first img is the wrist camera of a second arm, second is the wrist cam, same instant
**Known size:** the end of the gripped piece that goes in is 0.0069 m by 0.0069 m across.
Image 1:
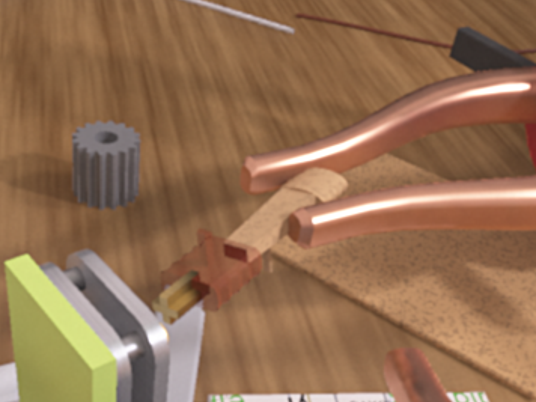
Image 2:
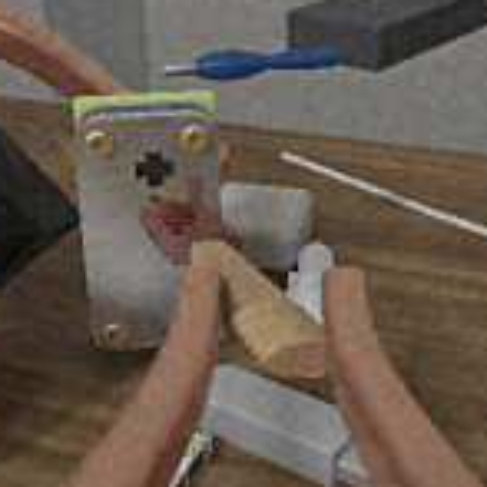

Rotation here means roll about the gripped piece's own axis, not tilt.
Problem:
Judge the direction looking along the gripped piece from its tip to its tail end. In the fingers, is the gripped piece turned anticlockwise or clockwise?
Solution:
anticlockwise

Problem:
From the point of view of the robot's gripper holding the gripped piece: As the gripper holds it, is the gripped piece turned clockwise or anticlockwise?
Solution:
clockwise

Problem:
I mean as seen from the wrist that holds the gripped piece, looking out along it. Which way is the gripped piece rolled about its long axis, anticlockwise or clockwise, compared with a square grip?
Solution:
clockwise
